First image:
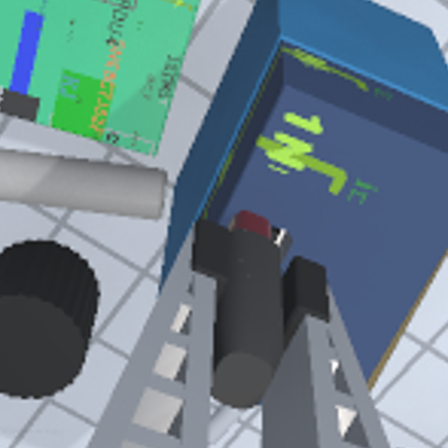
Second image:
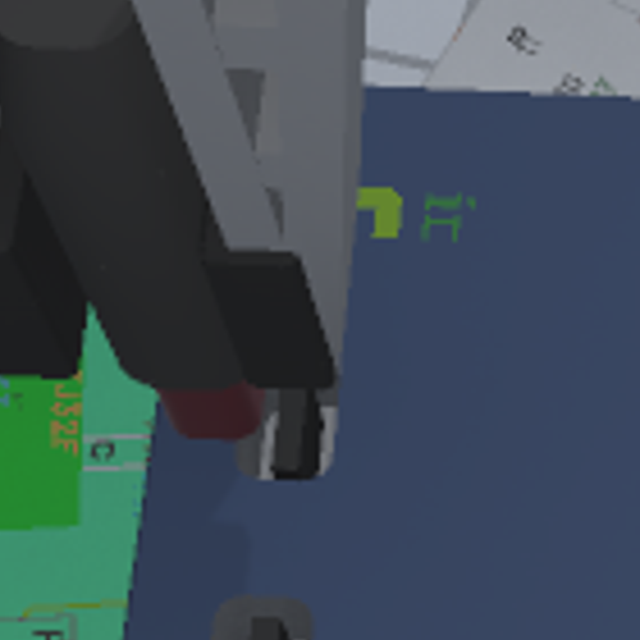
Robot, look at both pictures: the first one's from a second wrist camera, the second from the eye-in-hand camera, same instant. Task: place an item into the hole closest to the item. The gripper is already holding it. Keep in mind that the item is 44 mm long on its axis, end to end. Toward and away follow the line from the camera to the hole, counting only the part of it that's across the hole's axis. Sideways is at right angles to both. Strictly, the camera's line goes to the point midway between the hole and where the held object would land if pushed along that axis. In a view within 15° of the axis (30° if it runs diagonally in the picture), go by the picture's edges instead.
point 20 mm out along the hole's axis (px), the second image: [240, 269]

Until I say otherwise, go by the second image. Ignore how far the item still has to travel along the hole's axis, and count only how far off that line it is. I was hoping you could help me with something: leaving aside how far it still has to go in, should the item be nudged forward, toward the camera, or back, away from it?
forward

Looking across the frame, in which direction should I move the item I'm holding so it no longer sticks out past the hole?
To the right.

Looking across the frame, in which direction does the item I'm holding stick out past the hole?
To the left.
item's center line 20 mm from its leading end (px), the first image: [242, 295]
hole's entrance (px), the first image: [265, 253]

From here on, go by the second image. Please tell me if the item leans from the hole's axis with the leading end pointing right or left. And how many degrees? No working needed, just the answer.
0.0°
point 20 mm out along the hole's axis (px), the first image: [265, 310]
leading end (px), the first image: [244, 238]
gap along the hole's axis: 2 mm
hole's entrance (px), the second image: [288, 414]
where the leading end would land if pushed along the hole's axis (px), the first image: [244, 234]
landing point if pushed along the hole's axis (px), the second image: [225, 387]
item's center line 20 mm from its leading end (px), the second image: [163, 227]
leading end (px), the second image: [221, 377]
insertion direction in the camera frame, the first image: [0.00, -0.50, 0.87]

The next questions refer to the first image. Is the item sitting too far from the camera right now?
No
